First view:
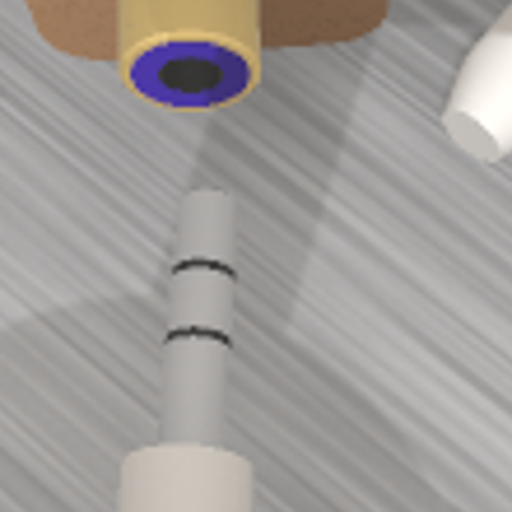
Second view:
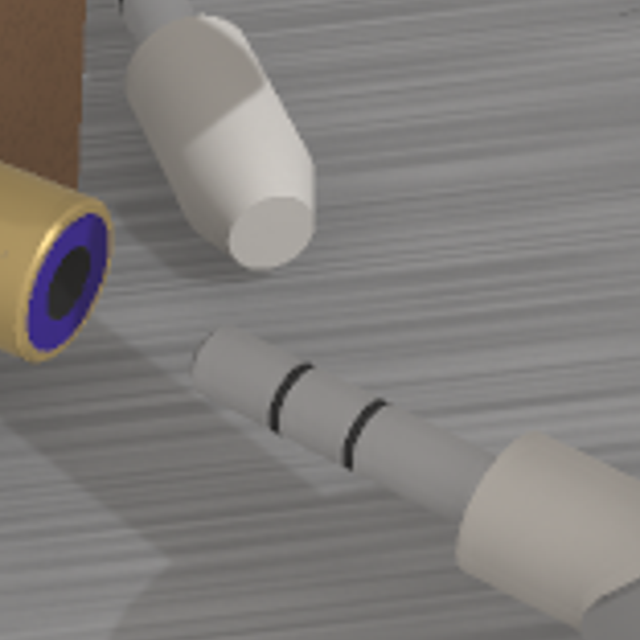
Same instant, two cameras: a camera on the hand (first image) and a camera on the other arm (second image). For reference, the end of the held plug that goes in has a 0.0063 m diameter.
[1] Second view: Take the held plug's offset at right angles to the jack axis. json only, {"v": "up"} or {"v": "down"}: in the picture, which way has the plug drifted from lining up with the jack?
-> {"v": "down"}

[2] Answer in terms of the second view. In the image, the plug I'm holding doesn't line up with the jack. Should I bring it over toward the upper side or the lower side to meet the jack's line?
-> upper

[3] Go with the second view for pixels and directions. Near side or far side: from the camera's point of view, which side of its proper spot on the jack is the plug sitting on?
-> Far side

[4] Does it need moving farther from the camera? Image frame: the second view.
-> No.

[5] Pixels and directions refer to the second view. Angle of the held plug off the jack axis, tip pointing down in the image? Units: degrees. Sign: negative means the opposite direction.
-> -4

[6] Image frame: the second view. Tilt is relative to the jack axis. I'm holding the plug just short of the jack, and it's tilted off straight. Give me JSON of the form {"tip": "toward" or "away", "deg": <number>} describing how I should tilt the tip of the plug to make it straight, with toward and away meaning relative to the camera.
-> {"tip": "toward", "deg": 4}

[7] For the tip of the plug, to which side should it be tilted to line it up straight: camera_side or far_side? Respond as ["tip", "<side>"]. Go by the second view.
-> ["tip", "camera_side"]

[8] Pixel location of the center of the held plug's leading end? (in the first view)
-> (209, 196)

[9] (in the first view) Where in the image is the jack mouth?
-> (190, 75)

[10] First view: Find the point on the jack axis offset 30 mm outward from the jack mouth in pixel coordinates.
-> (197, 330)

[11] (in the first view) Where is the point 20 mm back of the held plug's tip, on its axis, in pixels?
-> (196, 372)

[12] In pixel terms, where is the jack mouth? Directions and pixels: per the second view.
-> (68, 283)

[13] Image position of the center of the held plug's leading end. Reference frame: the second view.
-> (205, 355)

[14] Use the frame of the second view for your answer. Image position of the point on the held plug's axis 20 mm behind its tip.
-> (400, 451)

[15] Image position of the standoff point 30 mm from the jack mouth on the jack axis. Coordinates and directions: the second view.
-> (373, 407)

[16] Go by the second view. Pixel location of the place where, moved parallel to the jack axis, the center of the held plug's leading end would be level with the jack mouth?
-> (75, 301)

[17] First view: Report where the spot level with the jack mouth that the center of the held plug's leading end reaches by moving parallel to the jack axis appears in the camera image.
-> (206, 88)

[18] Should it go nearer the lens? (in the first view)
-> Yes

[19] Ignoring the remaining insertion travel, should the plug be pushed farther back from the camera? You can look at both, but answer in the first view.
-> No.

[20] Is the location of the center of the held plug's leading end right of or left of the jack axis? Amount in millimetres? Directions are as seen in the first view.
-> 1.6 mm right

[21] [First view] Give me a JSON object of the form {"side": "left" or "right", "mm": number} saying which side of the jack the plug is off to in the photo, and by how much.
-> {"side": "right", "mm": 1.6}
